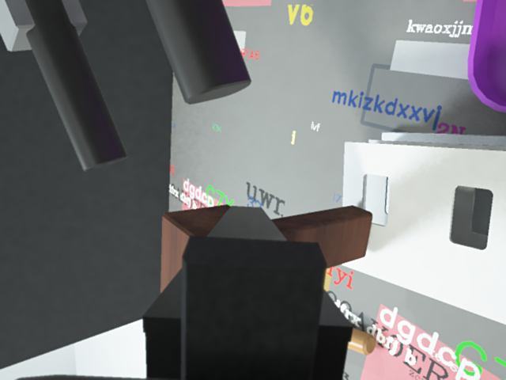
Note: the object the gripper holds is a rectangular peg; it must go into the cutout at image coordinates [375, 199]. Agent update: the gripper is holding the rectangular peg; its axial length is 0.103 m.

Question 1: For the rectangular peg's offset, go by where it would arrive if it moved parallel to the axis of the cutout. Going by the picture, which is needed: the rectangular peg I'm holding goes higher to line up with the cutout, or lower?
higher

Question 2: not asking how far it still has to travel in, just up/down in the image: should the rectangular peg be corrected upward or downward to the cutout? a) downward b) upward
b

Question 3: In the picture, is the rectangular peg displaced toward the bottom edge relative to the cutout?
Yes

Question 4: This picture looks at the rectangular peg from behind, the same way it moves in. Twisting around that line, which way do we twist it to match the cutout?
Counterclockwise.

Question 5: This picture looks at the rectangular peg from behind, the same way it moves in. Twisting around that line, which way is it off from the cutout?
Clockwise.

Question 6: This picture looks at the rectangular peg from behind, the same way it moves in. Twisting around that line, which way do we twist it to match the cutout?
Counterclockwise.

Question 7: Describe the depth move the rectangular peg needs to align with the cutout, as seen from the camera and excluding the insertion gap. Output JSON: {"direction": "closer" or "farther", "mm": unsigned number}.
{"direction": "closer", "mm": 14}

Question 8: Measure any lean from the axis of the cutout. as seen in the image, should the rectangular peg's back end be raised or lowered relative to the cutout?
it should be lowered.

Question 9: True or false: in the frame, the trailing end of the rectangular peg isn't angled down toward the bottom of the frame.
True

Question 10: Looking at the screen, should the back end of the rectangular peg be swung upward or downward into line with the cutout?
downward
